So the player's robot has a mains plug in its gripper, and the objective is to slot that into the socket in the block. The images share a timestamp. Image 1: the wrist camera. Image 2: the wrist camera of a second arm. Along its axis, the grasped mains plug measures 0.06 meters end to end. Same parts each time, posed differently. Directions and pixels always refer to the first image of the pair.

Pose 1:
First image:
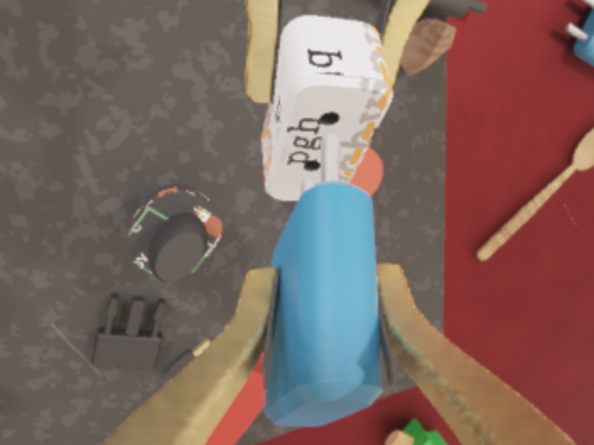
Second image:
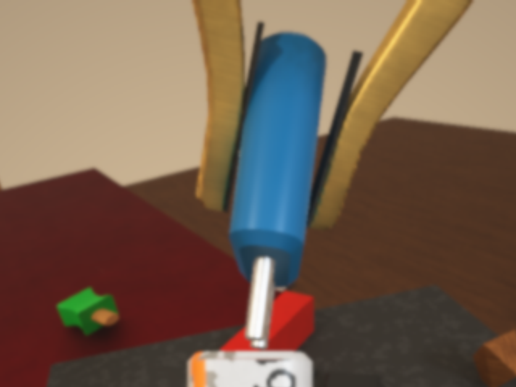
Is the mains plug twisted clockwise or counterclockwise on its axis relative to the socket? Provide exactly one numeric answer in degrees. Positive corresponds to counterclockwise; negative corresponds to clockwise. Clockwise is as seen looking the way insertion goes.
-4
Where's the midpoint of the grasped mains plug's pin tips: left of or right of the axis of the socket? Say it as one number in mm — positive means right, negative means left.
-1.0
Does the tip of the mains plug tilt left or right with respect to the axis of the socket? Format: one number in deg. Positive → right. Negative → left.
7
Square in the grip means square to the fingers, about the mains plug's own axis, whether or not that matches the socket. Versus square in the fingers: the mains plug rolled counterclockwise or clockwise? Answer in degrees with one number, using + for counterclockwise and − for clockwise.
-18
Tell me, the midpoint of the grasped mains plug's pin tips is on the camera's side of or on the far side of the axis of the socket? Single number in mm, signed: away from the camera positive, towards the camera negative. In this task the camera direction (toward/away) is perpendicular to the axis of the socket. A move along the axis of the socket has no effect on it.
2.5
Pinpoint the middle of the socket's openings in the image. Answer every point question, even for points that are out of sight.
x=320, y=144
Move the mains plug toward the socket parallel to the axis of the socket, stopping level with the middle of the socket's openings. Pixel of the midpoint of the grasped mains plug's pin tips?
x=317, y=150
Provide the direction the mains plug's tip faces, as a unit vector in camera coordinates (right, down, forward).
[0.00, -0.88, 0.48]
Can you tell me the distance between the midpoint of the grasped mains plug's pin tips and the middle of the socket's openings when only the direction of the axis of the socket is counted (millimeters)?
3.5 mm

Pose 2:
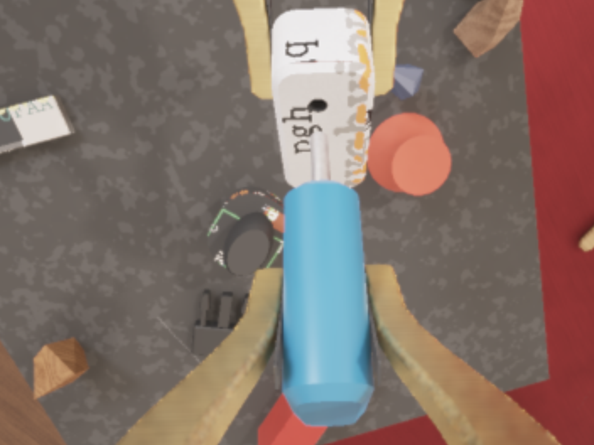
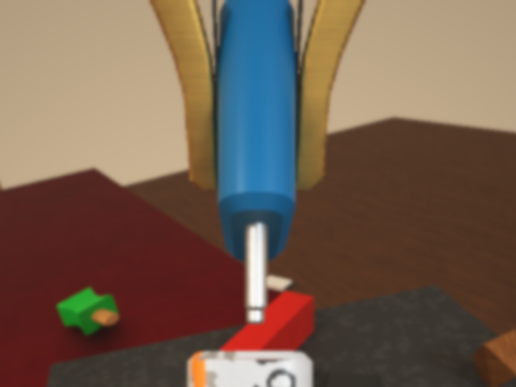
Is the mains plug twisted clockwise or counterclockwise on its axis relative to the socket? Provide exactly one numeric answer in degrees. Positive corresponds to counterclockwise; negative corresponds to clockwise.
0
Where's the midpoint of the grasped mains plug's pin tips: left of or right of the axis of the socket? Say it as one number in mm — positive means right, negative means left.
0.0
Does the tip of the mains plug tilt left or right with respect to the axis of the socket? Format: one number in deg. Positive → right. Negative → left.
0
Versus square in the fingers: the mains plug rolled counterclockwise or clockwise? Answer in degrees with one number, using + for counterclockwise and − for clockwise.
0
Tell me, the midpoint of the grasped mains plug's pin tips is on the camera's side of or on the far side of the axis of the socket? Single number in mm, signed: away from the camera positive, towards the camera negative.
0.0
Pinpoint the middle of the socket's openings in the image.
x=319, y=131
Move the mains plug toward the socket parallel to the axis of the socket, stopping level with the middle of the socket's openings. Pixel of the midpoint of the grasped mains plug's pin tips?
x=319, y=131
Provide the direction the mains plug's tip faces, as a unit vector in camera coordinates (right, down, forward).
[-0.03, -0.88, 0.47]
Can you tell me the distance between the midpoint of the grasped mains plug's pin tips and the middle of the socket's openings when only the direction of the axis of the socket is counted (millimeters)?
9.6 mm
